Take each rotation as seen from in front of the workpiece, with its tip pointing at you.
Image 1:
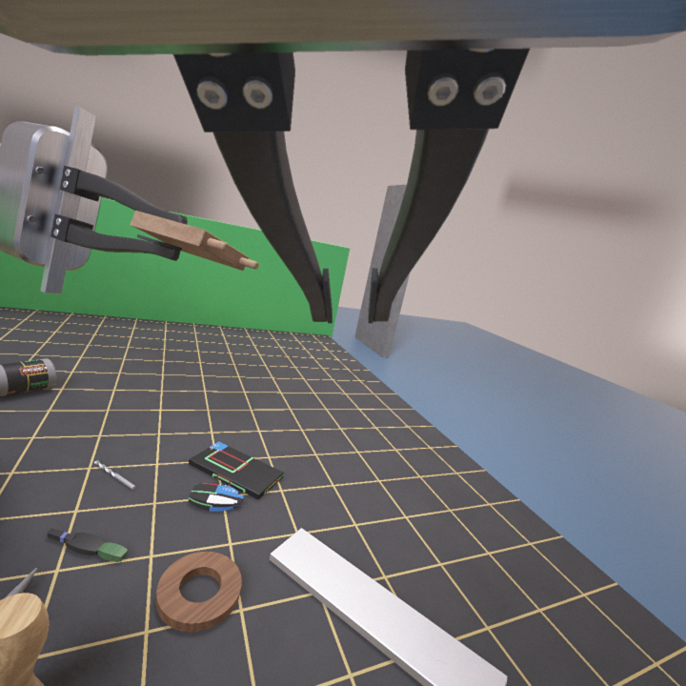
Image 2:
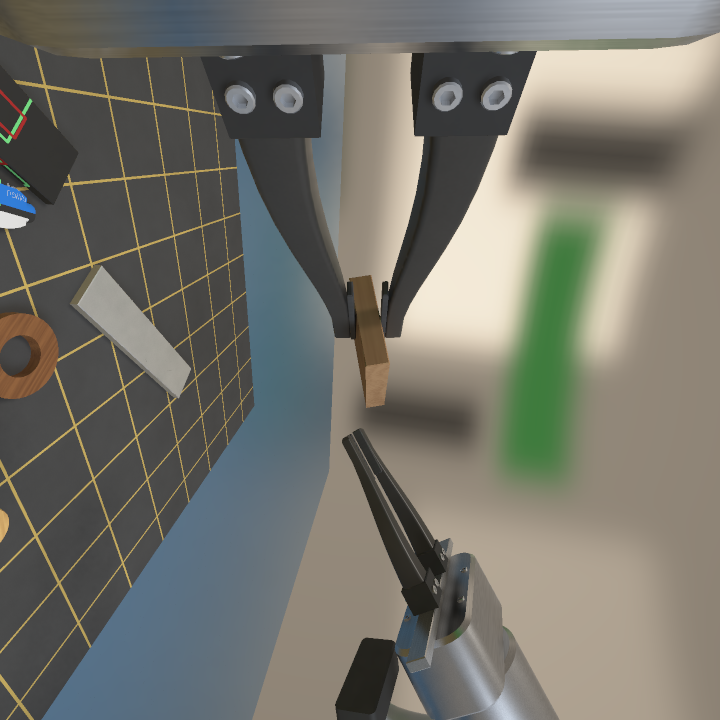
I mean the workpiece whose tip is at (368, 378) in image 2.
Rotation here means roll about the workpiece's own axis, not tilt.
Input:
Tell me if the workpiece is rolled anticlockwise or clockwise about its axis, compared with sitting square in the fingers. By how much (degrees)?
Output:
Clockwise, 10°
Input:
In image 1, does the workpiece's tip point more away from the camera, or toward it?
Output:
Toward
